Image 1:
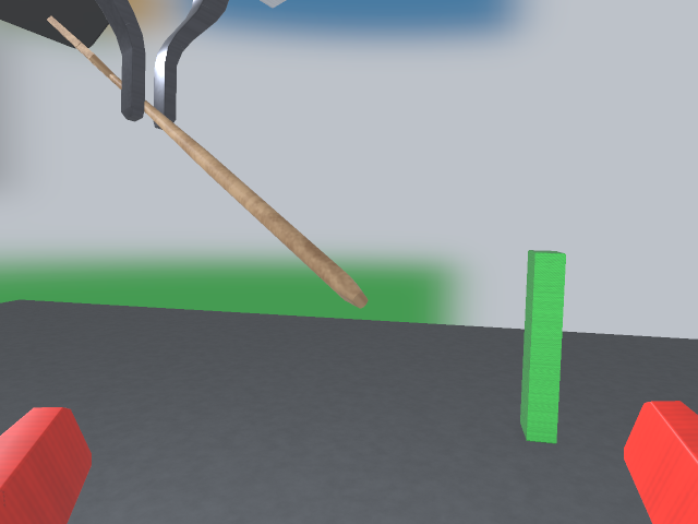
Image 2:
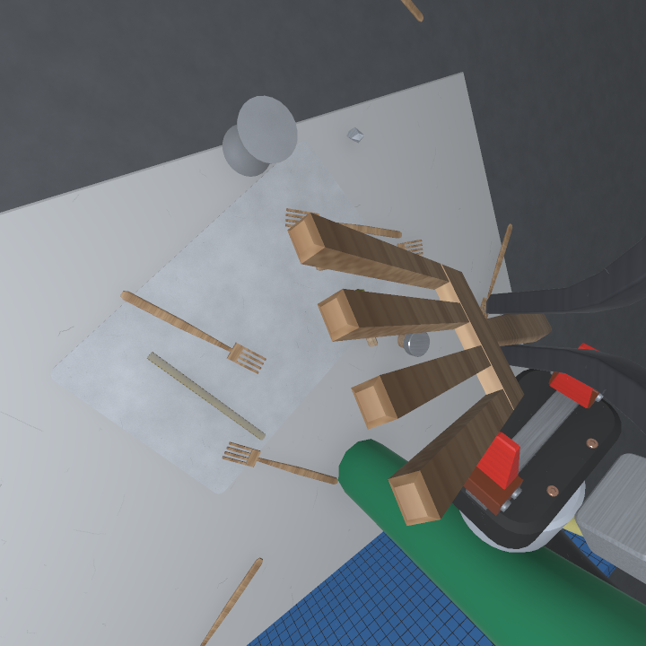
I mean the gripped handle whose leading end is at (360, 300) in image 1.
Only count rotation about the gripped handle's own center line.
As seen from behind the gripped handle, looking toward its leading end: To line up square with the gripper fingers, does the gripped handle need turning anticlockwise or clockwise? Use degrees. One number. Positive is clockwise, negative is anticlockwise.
27
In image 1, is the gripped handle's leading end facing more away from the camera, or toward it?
toward
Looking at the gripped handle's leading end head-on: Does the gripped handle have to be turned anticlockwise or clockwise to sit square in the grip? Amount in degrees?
27° anticlockwise
